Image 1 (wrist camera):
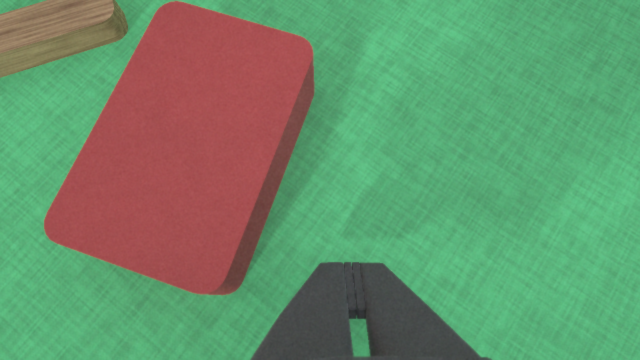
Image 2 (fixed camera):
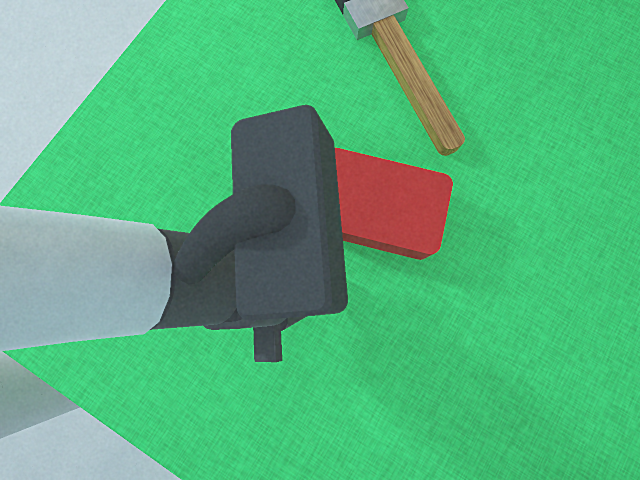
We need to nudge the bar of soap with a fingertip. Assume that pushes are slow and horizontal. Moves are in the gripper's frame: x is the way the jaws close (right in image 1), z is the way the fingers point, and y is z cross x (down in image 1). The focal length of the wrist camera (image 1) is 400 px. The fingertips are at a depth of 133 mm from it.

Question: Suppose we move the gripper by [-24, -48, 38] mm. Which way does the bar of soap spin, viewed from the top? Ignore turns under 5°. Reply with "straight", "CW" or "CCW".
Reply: CCW

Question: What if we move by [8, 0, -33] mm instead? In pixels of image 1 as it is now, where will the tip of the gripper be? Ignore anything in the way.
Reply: [391, 339]

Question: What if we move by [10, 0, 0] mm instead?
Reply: [380, 266]

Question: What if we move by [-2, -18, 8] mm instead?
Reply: [346, 207]

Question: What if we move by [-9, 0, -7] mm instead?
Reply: [324, 278]
